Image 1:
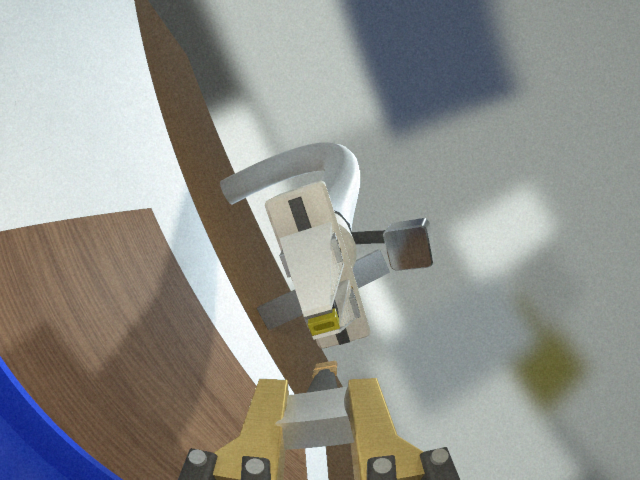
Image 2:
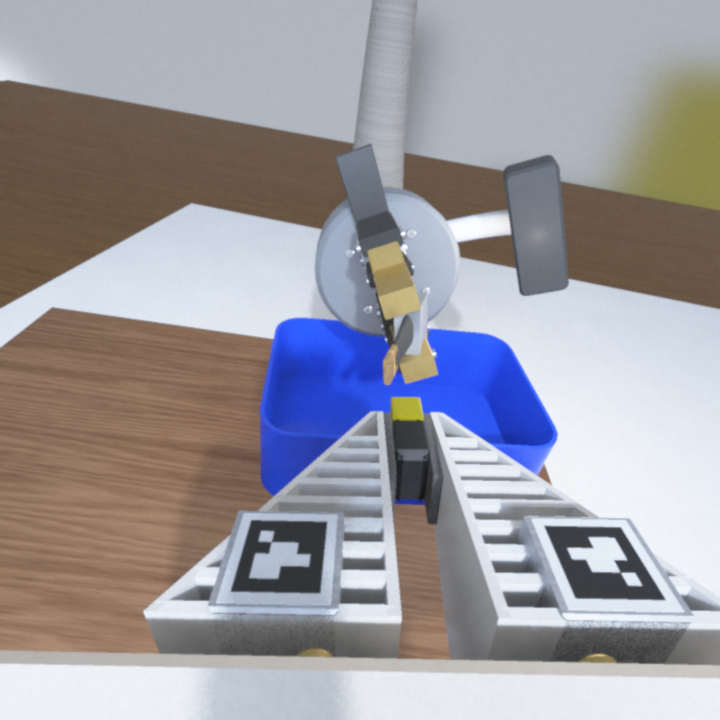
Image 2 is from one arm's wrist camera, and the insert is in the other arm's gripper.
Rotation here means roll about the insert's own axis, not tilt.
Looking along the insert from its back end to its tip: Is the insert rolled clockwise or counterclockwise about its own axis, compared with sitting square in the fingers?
counterclockwise
